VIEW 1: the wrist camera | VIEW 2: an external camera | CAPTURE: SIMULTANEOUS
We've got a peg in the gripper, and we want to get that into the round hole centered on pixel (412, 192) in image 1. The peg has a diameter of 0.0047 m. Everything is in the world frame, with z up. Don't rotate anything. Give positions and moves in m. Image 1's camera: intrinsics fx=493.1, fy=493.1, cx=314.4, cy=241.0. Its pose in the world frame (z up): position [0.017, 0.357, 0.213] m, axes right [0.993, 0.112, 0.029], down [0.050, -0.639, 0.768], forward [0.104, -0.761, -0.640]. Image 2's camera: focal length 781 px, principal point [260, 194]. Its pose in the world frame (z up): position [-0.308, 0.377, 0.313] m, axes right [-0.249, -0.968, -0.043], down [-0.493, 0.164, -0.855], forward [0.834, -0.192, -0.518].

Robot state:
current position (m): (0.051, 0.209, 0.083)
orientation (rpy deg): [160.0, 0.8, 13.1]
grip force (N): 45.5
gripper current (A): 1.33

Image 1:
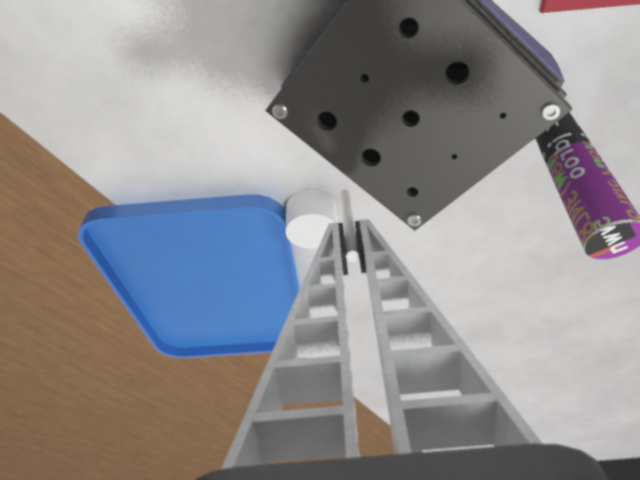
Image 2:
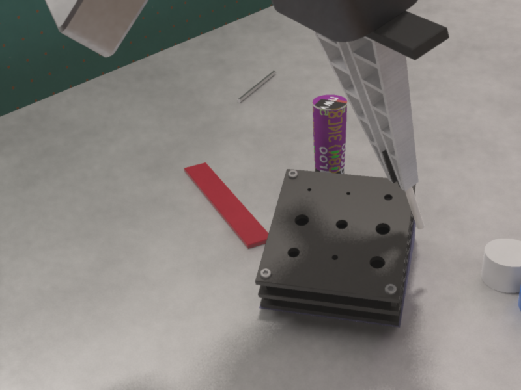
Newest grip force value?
45.5 N
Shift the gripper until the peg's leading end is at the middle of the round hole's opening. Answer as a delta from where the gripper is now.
(0.030, 0.009, 0.005)
